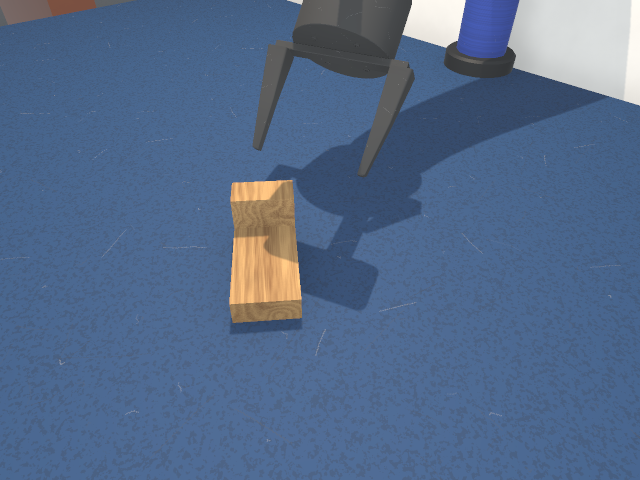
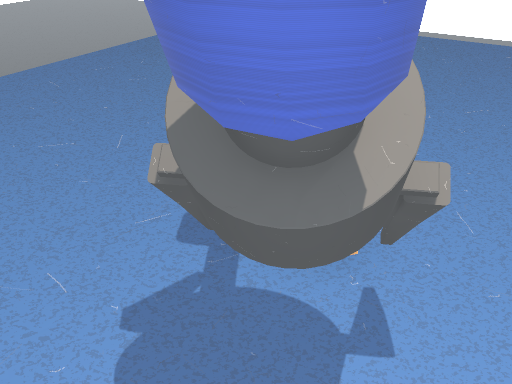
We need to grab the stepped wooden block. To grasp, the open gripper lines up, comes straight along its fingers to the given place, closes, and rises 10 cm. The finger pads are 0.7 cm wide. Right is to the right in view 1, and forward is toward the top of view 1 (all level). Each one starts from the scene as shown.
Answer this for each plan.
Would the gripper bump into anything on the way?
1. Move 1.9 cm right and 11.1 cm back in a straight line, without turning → Yes.
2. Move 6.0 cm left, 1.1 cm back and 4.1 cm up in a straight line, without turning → No.
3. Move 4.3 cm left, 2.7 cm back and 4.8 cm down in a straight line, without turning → Yes.
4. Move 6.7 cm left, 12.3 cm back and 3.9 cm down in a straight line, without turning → Yes.
